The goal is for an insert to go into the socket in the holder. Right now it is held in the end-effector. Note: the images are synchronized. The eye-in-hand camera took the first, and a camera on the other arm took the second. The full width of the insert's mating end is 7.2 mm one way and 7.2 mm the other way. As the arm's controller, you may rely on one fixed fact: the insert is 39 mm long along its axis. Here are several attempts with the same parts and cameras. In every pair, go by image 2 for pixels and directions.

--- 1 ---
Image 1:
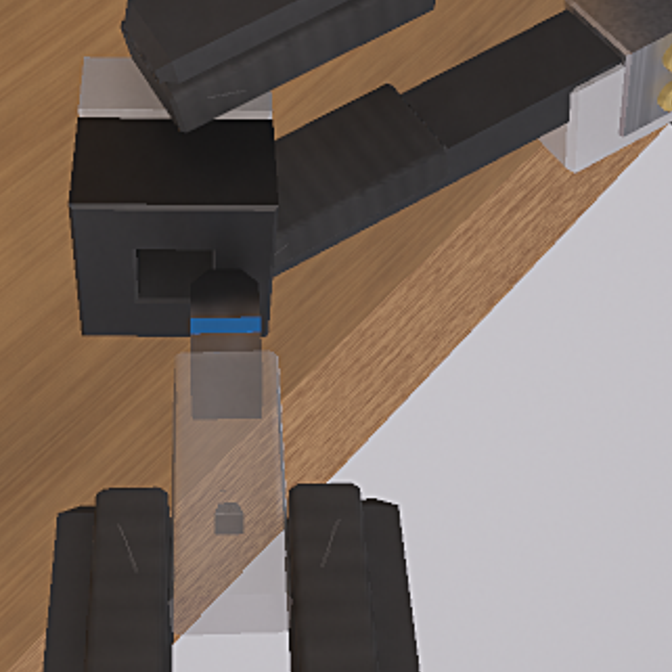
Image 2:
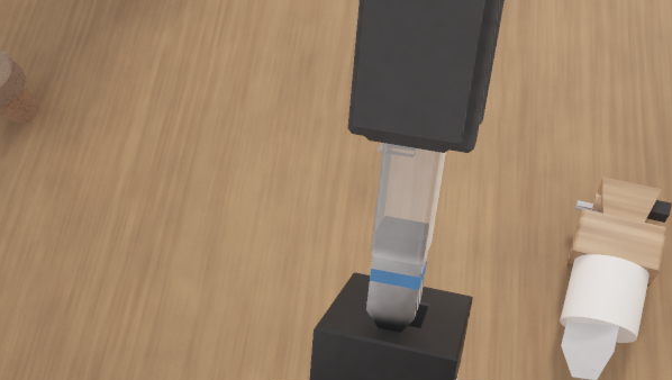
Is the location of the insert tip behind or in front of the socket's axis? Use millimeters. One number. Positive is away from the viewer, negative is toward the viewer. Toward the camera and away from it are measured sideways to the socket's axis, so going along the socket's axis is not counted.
-5
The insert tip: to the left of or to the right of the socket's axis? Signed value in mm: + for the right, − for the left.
-1
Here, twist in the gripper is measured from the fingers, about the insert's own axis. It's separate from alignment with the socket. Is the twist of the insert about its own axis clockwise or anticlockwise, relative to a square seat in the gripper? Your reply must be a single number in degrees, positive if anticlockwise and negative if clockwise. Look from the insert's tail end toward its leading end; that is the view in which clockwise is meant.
0
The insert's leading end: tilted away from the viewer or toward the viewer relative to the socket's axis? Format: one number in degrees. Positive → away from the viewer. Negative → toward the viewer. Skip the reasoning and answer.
0

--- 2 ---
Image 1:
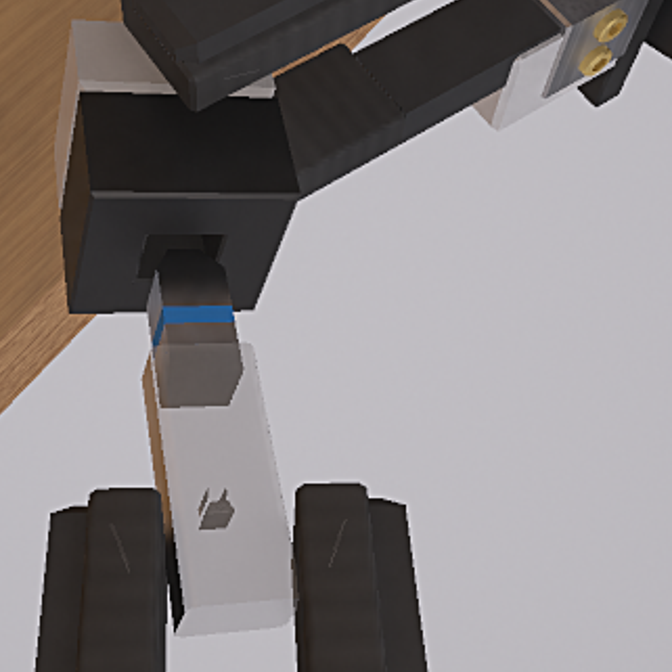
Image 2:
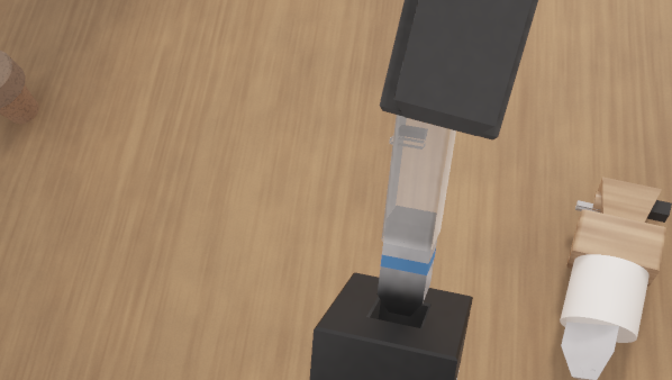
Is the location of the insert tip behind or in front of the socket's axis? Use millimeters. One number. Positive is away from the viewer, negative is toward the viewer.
0
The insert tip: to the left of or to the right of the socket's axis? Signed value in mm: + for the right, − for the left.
0
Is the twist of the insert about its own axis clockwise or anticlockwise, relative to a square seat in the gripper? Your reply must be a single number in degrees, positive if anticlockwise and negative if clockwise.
-12
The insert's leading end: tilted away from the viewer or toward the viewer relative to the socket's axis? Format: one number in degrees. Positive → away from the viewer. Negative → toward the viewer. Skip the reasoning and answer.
0

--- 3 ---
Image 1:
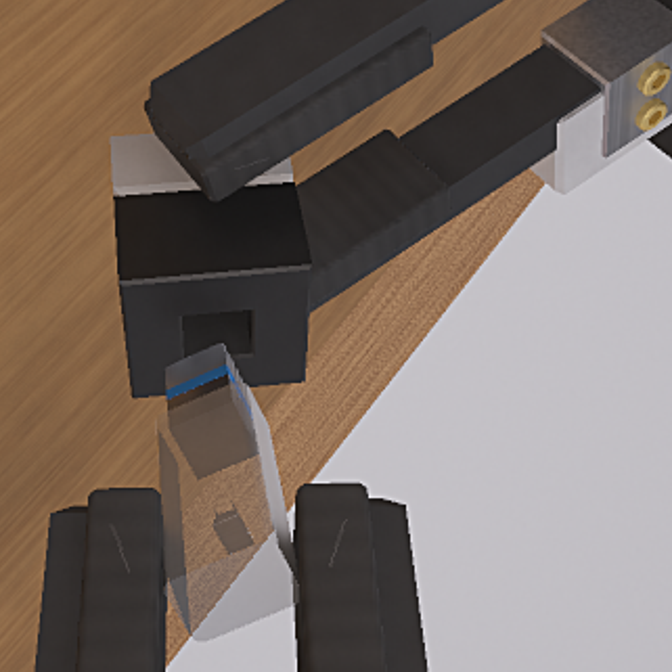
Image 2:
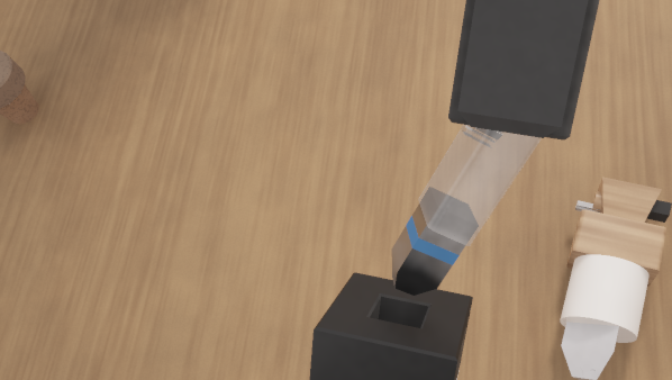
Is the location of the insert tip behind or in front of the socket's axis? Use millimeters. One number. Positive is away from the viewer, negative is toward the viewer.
2
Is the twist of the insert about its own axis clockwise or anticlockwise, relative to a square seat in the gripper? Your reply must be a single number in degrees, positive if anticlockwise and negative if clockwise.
23
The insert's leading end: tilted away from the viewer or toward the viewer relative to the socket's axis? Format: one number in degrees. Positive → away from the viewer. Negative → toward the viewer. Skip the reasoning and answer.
2

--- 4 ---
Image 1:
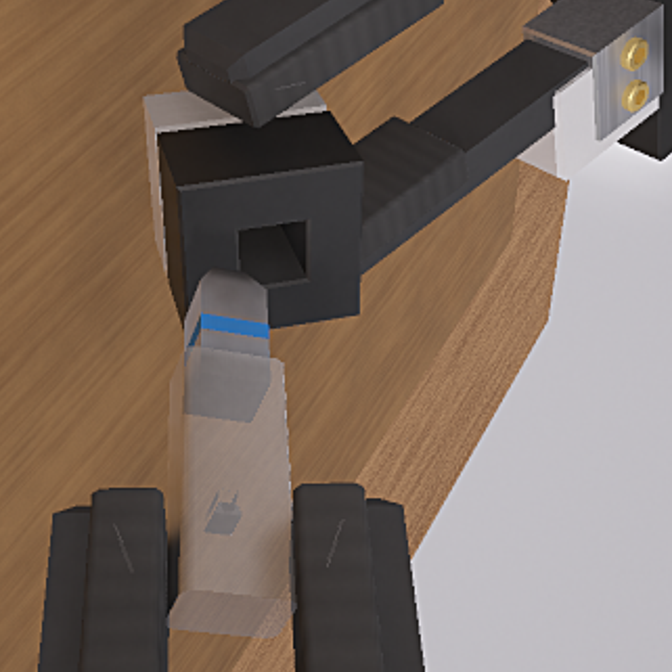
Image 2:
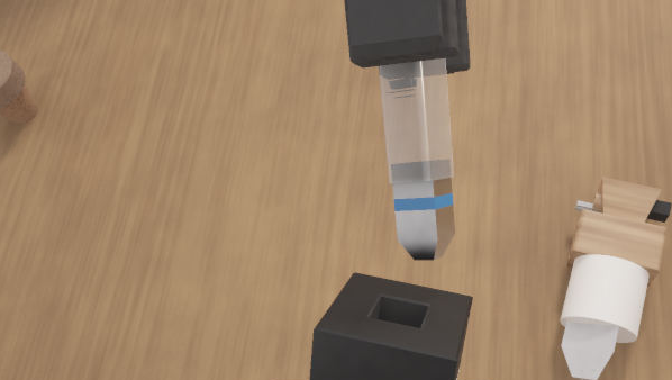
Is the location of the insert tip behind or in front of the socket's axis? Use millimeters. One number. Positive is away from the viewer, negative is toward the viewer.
7
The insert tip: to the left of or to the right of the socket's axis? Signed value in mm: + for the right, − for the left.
3
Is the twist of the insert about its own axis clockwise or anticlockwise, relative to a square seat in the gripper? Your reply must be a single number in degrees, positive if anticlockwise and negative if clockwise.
-16
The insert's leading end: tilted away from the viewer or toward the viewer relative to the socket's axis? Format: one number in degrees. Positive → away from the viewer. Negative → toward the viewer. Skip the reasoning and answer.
-14
